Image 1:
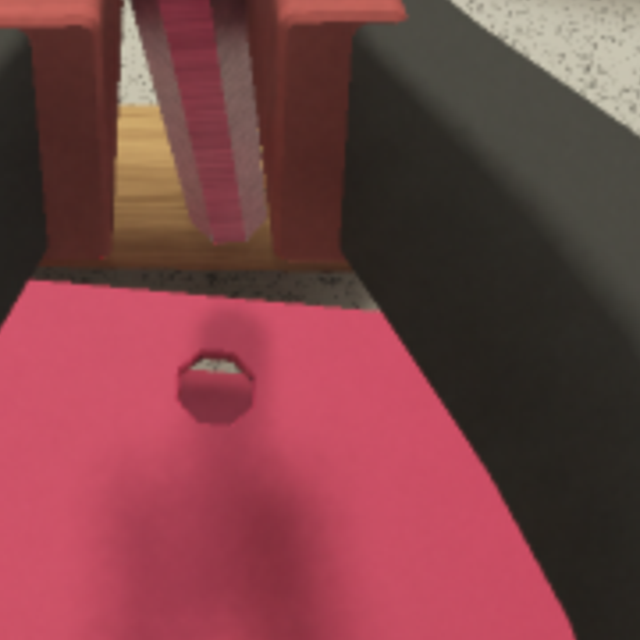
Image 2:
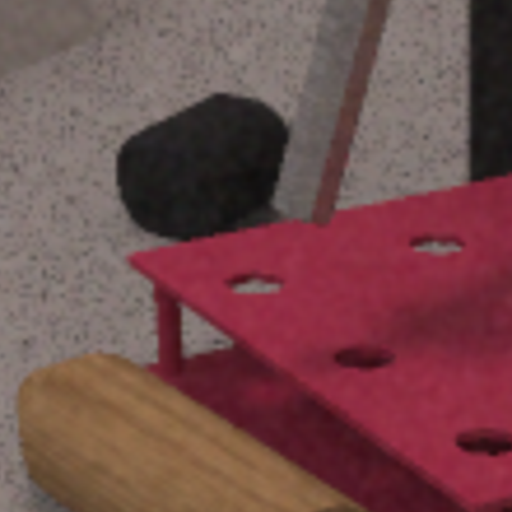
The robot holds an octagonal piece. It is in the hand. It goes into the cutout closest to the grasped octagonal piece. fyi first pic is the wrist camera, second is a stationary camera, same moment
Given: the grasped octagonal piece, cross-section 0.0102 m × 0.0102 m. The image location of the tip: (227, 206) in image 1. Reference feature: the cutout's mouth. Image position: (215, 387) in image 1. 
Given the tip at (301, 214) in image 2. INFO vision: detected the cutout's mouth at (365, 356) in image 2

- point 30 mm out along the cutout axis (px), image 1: (218, 275)
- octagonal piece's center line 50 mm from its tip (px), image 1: (200, 56)
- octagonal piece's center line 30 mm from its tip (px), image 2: (347, 41)
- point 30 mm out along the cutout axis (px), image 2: (362, 194)
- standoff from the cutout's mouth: 28 mm
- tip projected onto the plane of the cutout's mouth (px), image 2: (306, 368)
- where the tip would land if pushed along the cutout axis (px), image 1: (224, 314)
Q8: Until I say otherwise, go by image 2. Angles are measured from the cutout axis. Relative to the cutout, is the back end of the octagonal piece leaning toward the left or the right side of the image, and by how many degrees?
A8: Toward the right side, 16.9 degrees
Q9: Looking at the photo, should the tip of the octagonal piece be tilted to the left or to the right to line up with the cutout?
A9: To the right.
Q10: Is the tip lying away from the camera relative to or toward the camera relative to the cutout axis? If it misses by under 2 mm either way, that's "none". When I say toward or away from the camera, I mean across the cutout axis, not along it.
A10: toward
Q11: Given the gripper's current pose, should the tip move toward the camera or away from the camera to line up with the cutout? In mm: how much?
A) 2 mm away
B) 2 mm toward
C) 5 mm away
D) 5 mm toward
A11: C
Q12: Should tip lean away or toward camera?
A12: away
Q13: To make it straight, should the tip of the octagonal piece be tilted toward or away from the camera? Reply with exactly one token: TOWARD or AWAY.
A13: AWAY
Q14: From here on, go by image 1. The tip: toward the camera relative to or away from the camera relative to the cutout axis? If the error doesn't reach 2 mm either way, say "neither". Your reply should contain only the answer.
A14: away
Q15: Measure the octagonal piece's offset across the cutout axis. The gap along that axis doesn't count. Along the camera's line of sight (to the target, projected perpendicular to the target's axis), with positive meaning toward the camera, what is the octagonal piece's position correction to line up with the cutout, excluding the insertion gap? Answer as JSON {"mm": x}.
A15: {"mm": 12}
